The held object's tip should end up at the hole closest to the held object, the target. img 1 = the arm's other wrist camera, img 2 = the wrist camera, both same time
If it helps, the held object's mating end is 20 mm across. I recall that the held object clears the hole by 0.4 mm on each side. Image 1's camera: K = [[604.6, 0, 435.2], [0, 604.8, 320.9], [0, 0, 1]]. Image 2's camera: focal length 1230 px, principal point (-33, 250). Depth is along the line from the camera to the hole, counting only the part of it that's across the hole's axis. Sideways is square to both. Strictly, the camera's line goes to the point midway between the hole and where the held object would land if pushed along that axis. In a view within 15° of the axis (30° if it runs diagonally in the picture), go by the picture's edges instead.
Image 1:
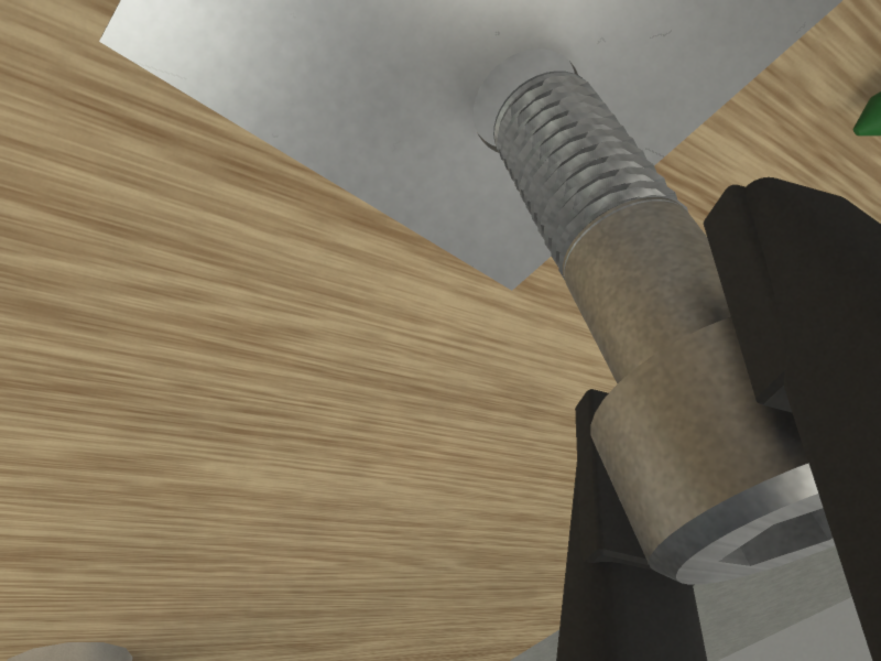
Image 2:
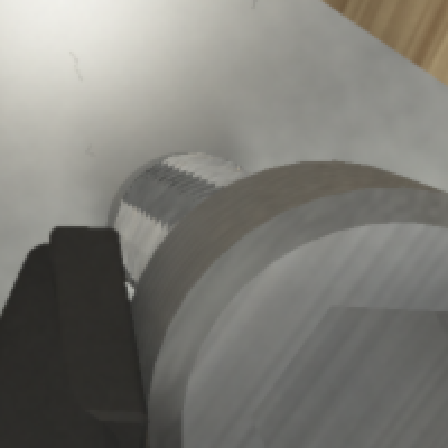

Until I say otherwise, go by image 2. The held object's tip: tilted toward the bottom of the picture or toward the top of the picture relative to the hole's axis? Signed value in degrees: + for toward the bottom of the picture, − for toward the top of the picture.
2

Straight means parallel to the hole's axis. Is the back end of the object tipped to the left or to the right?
right

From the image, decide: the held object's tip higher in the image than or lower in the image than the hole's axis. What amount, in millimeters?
Higher, 1.3 mm

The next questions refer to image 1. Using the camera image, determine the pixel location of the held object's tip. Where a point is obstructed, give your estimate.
(543, 120)

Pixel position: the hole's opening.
(527, 105)

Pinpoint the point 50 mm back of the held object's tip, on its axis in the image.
(676, 331)

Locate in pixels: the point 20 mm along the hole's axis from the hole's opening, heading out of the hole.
(565, 163)

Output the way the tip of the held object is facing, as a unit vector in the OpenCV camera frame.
[-0.23, -0.75, 0.62]

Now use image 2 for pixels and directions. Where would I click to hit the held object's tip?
(190, 228)

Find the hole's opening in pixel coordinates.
(185, 230)

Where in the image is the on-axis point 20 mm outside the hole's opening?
(202, 264)

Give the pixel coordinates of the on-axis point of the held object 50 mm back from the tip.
(286, 324)

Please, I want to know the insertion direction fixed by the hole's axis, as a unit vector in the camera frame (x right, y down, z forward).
[0.07, -0.22, 0.97]

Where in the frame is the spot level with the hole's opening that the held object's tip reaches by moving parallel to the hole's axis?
(185, 220)

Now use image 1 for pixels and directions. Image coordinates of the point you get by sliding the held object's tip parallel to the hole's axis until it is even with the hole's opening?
(533, 106)

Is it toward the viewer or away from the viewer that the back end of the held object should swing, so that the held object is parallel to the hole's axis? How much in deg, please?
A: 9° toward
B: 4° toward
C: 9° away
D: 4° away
B

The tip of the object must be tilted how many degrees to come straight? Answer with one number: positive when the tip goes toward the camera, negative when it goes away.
-4°
